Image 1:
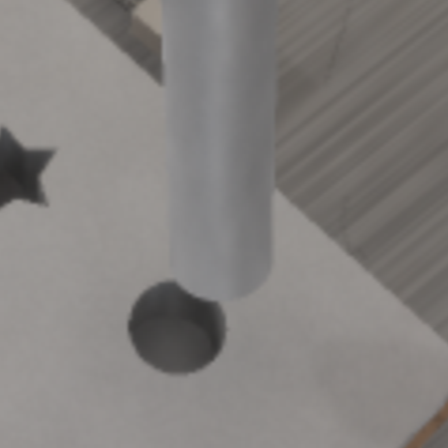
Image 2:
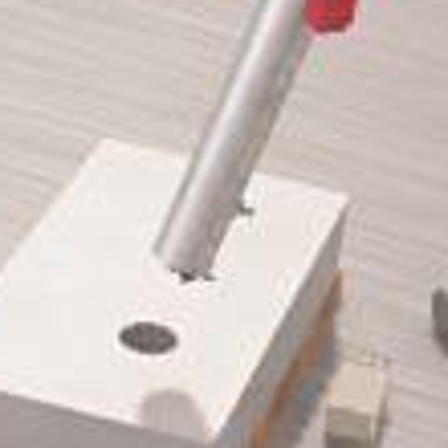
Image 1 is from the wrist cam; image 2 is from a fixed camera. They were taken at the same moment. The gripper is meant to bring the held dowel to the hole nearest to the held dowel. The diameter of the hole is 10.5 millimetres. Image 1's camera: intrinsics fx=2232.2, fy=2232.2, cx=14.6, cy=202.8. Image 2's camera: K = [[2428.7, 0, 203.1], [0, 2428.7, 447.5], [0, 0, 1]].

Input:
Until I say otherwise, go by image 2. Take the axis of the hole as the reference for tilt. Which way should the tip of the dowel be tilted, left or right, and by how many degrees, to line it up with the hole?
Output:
Right, 17 degrees
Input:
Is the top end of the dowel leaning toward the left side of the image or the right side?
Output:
Right side
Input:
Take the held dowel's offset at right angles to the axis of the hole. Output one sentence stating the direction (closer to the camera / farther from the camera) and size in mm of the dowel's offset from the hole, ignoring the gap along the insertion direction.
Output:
The dowel is 1.6 mm closer to the camera.
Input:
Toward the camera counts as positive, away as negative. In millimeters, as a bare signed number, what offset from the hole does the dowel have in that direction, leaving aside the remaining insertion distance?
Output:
1.6
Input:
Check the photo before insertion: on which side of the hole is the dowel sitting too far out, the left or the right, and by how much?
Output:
The right, 3.8 mm
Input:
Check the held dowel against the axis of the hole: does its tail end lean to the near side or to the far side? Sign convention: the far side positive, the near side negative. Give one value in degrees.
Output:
15
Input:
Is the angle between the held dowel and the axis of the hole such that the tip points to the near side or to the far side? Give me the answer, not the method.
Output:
Near side
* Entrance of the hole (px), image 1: (177, 326)
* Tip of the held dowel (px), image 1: (220, 260)
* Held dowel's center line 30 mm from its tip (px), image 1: (219, 52)
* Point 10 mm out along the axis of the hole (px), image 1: (184, 301)
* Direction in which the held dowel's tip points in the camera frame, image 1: [0.07, 0.65, 0.76]
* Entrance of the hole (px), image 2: (148, 338)
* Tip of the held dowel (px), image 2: (179, 262)
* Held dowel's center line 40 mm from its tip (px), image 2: (277, 38)
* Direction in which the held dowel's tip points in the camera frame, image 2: [-0.39, 0.87, 0.31]
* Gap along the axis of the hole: 16.2 mm
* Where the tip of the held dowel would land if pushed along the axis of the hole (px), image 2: (170, 345)
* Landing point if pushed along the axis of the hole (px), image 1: (207, 304)
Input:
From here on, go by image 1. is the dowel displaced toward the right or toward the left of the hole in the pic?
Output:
toward the right
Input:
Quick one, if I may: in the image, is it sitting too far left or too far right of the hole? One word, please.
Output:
right
